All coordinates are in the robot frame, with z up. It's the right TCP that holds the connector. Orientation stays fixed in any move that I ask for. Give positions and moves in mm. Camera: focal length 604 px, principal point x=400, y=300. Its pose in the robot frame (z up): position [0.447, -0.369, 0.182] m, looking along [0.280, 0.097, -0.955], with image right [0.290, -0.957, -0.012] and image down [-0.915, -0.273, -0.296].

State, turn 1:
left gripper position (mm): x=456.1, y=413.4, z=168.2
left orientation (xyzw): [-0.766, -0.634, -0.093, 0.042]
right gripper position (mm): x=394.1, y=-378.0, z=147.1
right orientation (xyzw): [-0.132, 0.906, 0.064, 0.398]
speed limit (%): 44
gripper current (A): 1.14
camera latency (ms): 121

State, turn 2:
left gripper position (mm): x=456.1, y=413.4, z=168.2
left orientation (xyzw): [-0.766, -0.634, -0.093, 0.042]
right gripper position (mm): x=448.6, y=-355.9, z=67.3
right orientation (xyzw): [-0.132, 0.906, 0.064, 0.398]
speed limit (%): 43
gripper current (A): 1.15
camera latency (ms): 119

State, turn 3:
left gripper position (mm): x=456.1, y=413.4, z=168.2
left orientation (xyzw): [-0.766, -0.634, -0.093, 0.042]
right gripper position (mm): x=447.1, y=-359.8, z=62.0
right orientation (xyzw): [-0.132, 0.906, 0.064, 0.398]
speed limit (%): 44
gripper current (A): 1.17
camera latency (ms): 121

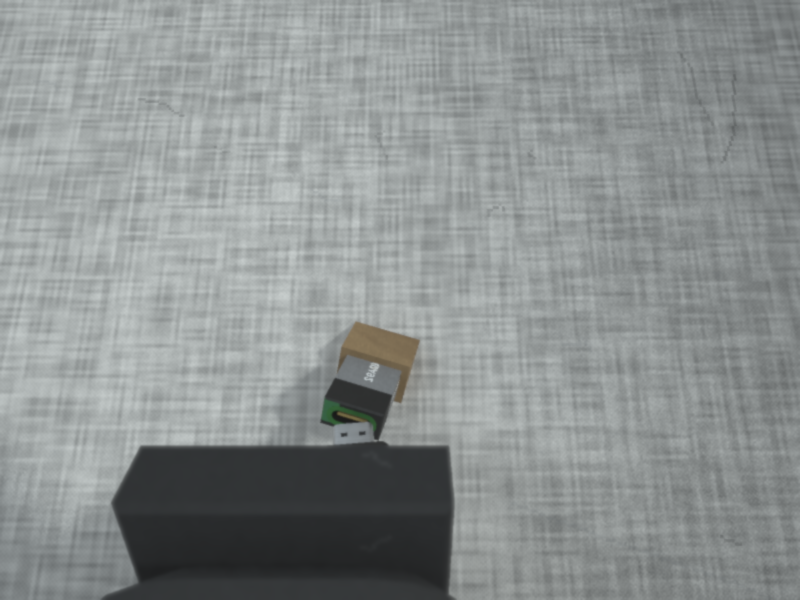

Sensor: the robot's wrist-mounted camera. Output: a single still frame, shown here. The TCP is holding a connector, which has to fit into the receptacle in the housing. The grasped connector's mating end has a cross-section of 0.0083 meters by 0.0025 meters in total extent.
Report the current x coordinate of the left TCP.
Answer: 456.1 mm
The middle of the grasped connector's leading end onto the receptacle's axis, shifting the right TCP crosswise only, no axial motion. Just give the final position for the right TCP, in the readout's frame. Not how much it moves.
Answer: x=446.6, y=-358.8, z=61.4
